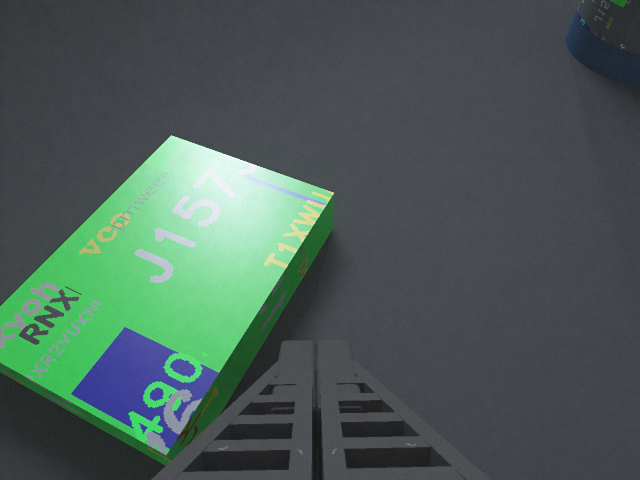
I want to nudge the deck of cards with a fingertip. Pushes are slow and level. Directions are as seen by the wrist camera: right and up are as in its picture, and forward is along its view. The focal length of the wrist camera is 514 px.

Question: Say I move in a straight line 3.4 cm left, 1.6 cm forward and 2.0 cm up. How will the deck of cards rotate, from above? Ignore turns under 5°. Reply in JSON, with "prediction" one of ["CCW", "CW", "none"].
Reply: {"prediction": "none"}

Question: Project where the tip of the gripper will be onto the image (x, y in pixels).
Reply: [207, 292]
